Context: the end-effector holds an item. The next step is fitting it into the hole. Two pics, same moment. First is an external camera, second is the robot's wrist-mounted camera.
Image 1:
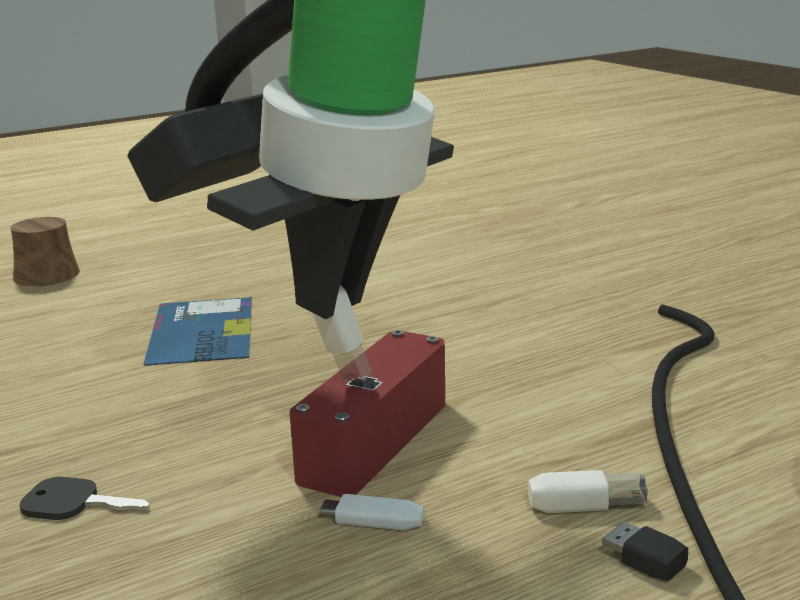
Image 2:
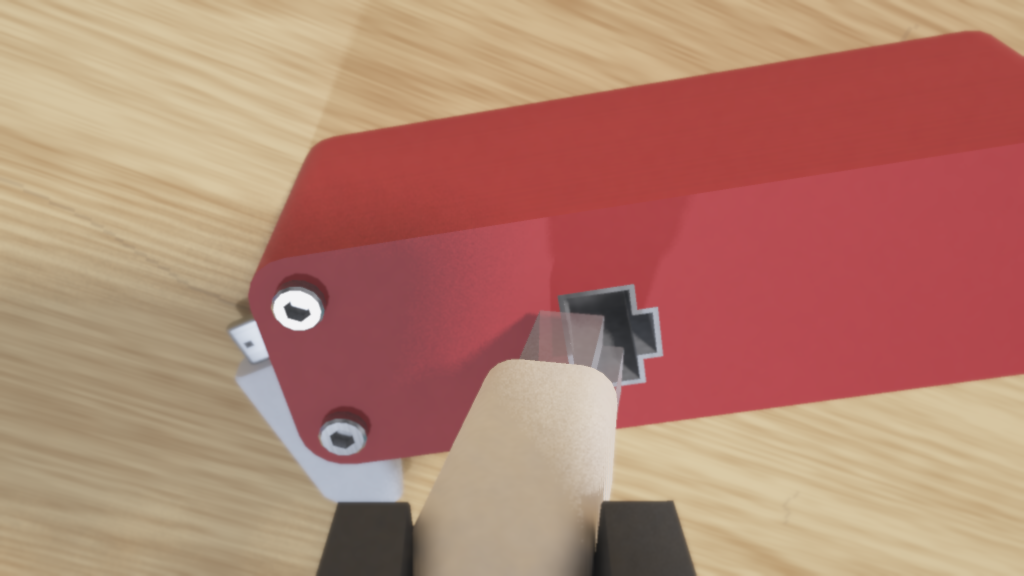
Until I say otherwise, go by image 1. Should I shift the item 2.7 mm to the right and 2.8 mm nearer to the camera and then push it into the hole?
Not yet. That move goes the wrong way. Tilt the item's rear end 16.0° to the right, pivoting on its tip. Turn it 9.8° anticlockwise, as seen from its rear end. Move the item 2.7 mm to the right and 2.8 mm further from the camera. Then guide it straight in.
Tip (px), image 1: [357, 377]
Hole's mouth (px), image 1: [364, 383]
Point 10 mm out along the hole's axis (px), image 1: [363, 361]
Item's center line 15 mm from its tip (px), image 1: [345, 346]
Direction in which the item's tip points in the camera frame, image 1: [0.30, 0.87, 0.38]
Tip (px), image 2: [569, 363]
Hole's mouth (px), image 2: [602, 339]
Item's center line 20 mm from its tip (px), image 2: [540, 461]
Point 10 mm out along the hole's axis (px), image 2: [612, 397]
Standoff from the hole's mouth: 4.6 mm
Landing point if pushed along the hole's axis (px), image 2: [567, 338]
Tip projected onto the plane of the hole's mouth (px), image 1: [358, 386]
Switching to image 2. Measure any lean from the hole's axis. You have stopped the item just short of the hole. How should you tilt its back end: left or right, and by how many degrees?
Right, 9.2°
